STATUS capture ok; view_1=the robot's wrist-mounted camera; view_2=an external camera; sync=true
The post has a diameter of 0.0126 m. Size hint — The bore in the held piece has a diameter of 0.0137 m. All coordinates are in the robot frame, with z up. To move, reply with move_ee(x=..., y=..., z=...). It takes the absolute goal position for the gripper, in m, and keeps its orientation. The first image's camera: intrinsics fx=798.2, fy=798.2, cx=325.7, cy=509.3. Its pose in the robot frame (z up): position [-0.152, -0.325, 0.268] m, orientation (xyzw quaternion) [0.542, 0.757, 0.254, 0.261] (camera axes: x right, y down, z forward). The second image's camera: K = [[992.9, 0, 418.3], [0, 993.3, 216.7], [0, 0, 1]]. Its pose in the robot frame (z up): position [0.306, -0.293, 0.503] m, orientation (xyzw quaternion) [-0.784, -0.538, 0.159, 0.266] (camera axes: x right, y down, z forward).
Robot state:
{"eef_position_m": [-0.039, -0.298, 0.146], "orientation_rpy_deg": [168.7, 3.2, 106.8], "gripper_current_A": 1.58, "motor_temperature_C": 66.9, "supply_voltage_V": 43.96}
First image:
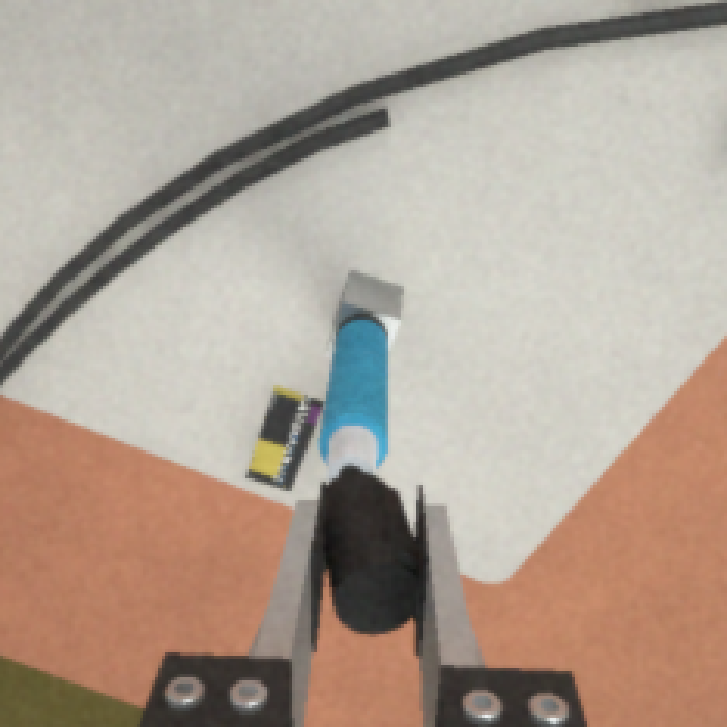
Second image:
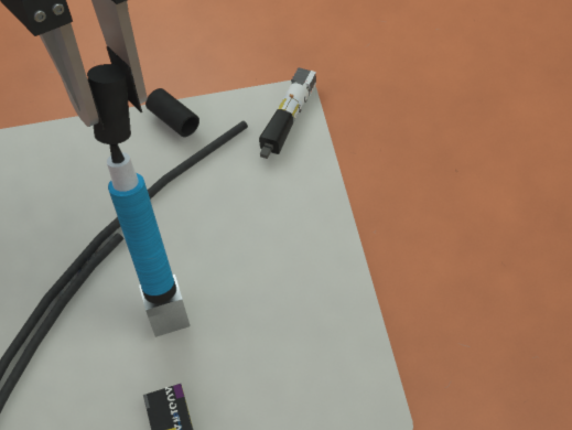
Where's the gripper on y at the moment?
-0.298 m
